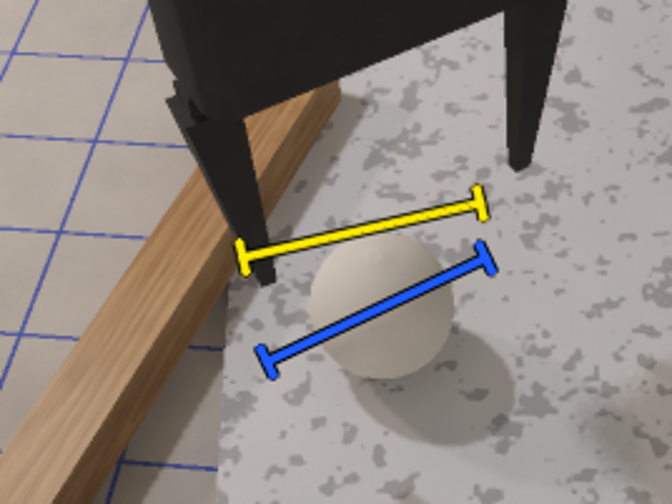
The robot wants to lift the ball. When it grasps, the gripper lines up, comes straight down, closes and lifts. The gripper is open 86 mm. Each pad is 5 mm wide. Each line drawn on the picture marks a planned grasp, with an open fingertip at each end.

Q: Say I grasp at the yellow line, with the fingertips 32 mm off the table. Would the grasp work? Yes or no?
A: No
